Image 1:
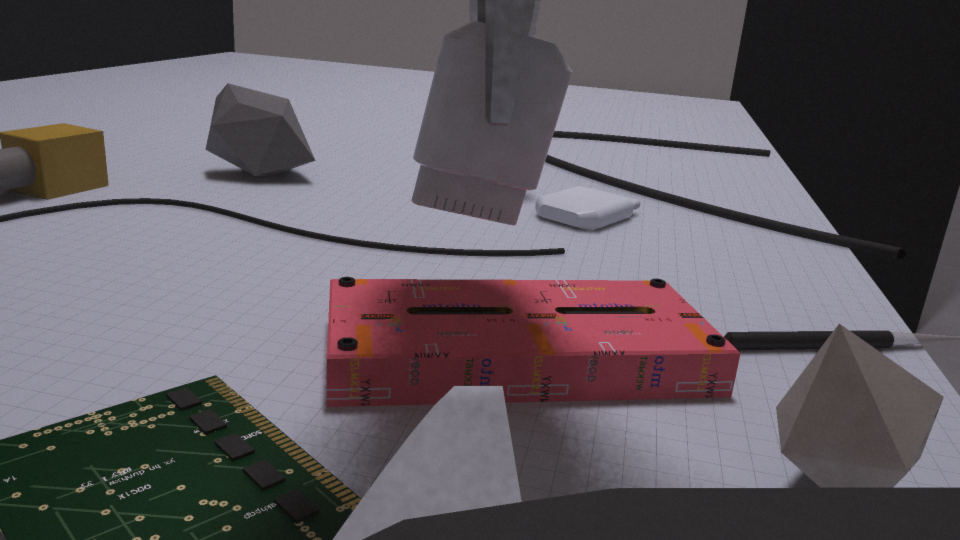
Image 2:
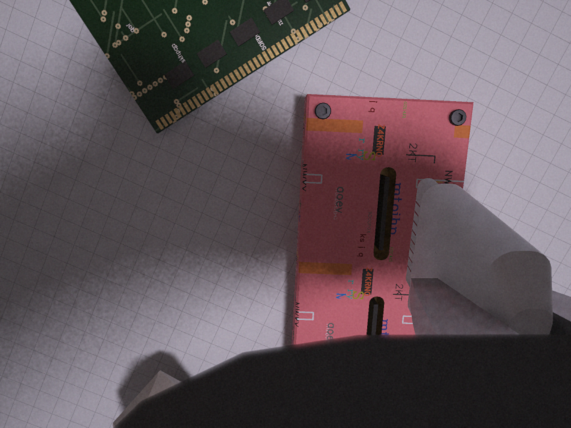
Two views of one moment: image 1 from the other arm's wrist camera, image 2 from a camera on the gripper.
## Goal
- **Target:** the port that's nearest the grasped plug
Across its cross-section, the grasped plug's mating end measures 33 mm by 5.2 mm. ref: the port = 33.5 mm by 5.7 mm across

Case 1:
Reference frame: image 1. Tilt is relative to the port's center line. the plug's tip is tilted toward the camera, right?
yes
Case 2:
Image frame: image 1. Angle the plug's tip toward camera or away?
away
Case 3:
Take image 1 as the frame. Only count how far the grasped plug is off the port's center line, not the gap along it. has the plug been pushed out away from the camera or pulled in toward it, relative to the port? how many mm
pushed out away from the camera, 2.6 mm
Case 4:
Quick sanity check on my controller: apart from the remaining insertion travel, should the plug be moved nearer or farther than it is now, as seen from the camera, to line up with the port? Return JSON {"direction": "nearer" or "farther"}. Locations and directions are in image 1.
{"direction": "nearer"}
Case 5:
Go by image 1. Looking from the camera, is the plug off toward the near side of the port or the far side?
Far side
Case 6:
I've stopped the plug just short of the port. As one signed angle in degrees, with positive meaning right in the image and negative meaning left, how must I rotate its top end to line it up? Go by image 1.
-12°
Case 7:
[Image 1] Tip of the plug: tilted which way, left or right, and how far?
12° to the left
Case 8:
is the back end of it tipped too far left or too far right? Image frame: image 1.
right
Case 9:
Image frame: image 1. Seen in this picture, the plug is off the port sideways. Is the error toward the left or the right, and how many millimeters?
Toward the left, 0.6 mm
